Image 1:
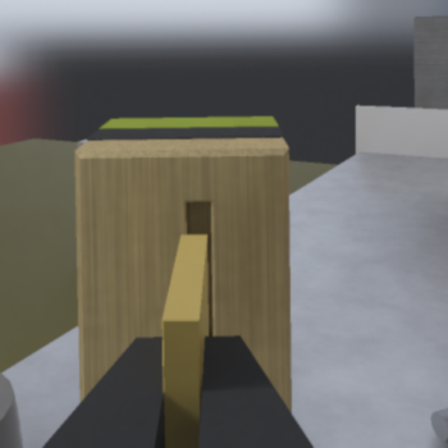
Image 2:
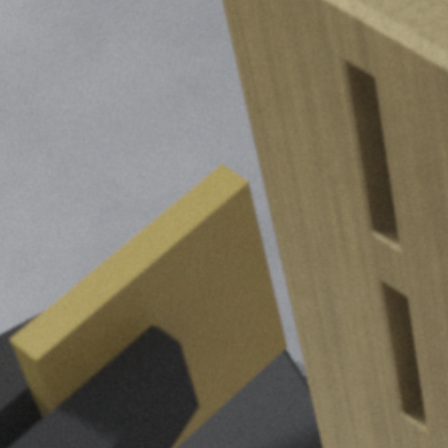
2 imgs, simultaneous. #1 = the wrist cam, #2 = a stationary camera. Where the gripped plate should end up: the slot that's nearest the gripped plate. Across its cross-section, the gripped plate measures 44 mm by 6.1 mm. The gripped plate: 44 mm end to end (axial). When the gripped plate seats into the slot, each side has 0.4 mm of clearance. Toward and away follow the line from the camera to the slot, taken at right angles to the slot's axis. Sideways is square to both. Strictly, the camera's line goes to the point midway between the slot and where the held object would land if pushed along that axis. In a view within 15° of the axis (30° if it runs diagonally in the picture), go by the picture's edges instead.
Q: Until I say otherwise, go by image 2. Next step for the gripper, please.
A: It's lined up and straight, so guide it straight in.
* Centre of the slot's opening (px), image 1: (199, 282)
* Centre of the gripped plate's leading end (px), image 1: (195, 328)
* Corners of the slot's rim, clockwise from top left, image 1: (186, 202), (211, 202), (213, 361), (188, 361)
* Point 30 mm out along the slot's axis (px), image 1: (195, 333)
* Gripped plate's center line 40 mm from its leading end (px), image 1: (184, 436)
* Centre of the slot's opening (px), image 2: (371, 159)
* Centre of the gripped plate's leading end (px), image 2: (256, 258)
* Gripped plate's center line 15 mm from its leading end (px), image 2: (191, 315)
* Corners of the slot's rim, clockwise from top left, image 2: (342, 60), (372, 78), (398, 249), (370, 231)
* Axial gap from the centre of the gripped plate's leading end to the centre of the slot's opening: 28.3 mm
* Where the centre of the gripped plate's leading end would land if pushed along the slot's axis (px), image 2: (371, 157)
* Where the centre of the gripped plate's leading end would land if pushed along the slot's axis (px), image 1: (199, 281)

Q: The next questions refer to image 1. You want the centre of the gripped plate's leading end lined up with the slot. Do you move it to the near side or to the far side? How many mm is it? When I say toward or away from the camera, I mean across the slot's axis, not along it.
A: Far side, 0.4 mm
